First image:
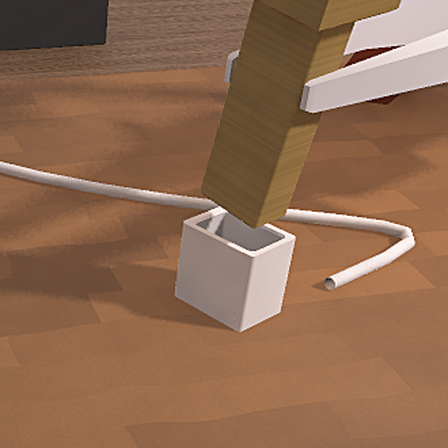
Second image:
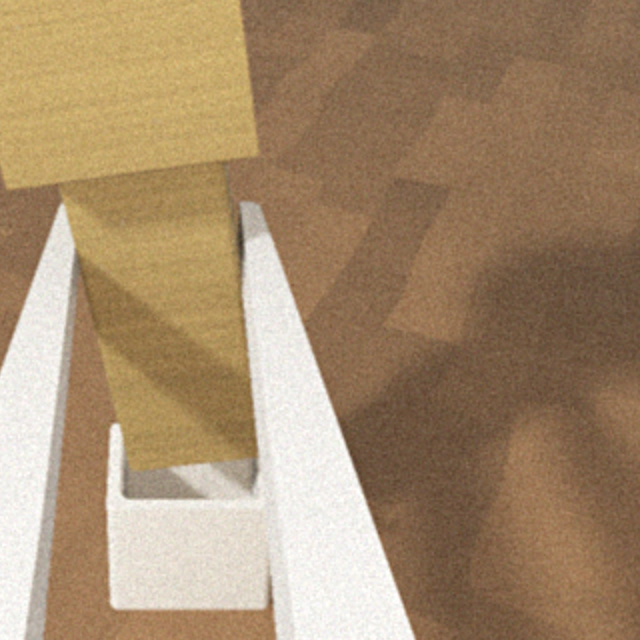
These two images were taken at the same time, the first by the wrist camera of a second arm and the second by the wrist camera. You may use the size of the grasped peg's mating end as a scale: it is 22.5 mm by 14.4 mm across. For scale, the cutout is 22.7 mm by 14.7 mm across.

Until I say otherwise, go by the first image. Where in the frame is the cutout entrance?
(238, 229)
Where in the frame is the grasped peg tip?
(241, 205)
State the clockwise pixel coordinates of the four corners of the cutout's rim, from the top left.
(193, 222), (226, 209), (285, 236), (252, 251)
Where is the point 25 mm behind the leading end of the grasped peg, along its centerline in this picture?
(266, 128)
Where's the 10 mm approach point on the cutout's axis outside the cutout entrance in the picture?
(244, 198)
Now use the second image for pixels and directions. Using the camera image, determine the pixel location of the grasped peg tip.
(197, 436)
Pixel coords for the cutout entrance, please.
(190, 464)
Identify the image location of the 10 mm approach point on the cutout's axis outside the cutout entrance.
(191, 421)
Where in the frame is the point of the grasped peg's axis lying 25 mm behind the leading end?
(174, 320)
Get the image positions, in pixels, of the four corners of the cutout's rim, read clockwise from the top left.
(125, 433), (254, 433), (261, 497), (123, 497)
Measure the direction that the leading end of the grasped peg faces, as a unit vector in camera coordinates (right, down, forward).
[0.16, 0.82, 0.54]
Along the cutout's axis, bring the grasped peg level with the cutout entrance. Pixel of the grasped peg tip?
(196, 467)
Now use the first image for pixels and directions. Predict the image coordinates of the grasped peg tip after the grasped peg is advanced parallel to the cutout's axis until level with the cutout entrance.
(237, 227)
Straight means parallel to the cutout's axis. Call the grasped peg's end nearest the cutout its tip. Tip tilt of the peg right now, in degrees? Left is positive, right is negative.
+7°
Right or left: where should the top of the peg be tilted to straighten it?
left
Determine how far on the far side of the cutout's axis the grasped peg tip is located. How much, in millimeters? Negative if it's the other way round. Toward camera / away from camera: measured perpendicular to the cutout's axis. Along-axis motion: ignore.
1.1
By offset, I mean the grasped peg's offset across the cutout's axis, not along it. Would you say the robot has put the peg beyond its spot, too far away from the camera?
Yes
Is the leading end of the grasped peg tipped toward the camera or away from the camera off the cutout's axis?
away
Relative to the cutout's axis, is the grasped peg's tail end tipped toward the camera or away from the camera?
toward
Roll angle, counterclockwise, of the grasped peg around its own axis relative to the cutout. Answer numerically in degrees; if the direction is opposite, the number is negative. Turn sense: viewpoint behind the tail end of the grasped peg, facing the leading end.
0
